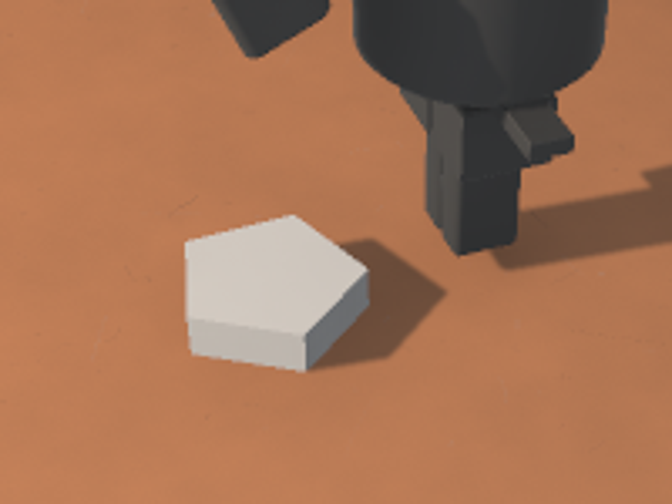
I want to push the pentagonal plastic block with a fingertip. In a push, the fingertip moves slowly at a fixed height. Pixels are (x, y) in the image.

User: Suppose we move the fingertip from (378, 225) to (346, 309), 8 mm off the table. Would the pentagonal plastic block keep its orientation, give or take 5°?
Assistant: No
